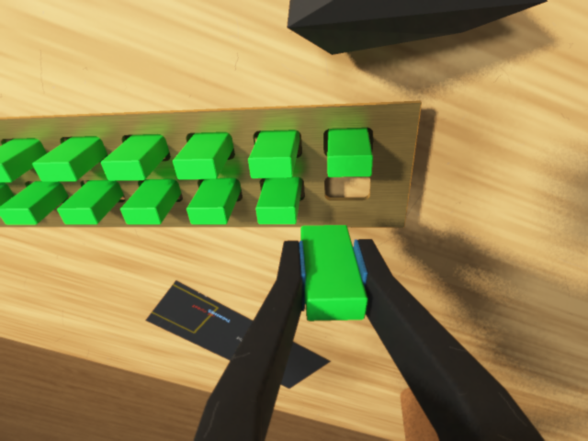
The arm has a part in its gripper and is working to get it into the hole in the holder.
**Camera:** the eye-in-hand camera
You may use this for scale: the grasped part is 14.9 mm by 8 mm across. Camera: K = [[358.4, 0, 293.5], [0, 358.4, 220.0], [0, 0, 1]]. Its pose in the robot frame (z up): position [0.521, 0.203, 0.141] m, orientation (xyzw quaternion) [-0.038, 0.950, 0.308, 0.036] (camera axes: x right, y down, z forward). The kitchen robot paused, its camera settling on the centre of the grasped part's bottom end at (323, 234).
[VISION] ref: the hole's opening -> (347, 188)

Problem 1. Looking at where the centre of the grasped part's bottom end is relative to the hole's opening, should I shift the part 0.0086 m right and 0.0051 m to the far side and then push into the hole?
Not yet. Tilt the part's rear end 7° left, pivoting on its tip. Turn it 4° counterclockwise, as seen from its rear end. Then make that move, and guide it straight in.
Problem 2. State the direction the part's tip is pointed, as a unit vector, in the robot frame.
[0.12, 0.05, -0.99]
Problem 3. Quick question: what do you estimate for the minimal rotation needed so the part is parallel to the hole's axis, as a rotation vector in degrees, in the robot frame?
[-3, 7, 0]
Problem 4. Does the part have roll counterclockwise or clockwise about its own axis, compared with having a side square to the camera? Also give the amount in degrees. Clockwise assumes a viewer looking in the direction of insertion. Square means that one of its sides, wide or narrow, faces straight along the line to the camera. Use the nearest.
clockwise, 10°
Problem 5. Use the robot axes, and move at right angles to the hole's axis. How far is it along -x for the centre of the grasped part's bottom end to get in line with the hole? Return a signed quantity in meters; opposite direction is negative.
0.0092
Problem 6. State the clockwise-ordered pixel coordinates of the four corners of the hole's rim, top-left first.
(324, 176), (371, 175), (369, 200), (324, 200)
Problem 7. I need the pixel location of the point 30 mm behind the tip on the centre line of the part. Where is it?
(335, 304)
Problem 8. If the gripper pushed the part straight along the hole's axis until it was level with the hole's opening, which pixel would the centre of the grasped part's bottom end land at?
(325, 178)
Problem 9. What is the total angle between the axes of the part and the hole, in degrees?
8°
